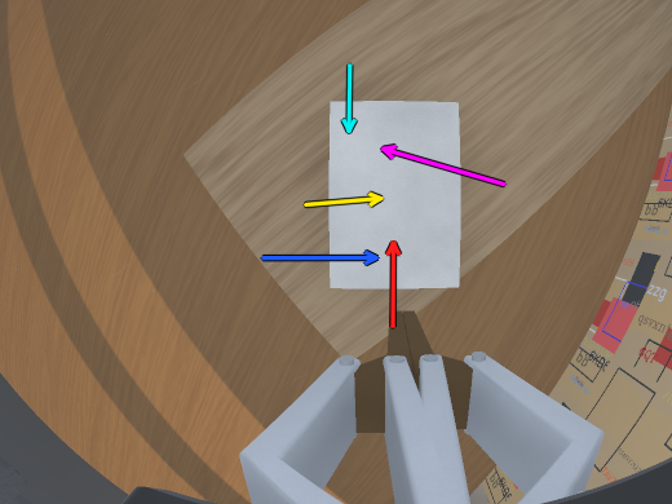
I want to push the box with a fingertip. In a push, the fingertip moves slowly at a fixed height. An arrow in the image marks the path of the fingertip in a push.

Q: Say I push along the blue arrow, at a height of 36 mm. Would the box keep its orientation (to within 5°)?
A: No.
